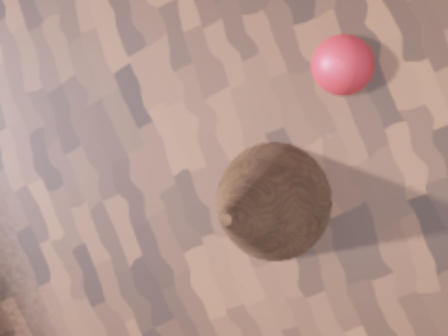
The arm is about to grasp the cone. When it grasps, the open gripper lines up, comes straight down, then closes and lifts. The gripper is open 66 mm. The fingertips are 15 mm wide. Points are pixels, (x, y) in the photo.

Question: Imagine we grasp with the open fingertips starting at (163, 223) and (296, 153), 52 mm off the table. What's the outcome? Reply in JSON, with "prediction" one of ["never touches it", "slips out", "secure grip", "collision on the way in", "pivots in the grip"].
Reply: {"prediction": "slips out"}
